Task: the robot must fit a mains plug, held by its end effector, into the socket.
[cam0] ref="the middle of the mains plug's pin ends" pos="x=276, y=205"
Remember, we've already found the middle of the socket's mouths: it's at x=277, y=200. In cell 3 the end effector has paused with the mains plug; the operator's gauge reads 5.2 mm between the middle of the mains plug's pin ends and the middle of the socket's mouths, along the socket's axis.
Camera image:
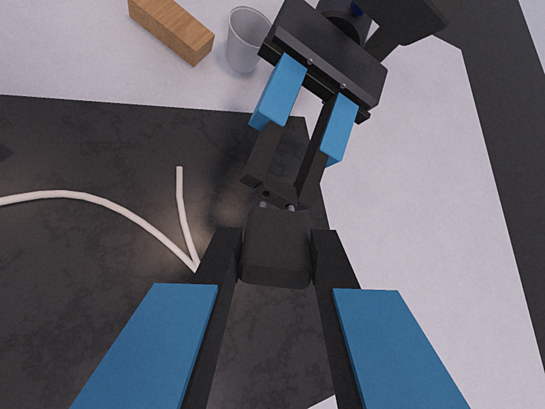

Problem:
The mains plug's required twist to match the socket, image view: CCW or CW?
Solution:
CW
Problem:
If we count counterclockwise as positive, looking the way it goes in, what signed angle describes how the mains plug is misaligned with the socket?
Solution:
25°
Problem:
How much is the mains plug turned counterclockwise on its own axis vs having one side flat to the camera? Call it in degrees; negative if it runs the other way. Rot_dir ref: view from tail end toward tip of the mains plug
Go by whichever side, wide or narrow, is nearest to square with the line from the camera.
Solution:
-7
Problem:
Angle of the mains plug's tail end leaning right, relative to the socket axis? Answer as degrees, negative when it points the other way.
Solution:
0
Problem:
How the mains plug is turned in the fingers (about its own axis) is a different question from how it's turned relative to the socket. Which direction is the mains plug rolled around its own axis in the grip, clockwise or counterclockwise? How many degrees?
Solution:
clockwise, 7 degrees
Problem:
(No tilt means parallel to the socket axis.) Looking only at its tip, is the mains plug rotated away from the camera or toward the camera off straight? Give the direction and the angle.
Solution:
Away from the camera, 3°
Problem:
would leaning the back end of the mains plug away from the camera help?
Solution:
yes
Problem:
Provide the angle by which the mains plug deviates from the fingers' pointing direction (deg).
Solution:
9 degrees
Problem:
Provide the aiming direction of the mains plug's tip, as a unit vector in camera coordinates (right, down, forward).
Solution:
[0.03, -0.53, 0.85]
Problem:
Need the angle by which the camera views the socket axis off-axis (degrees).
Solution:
34 degrees
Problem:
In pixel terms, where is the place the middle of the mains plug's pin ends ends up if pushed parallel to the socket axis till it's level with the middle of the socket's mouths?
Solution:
x=277, y=201
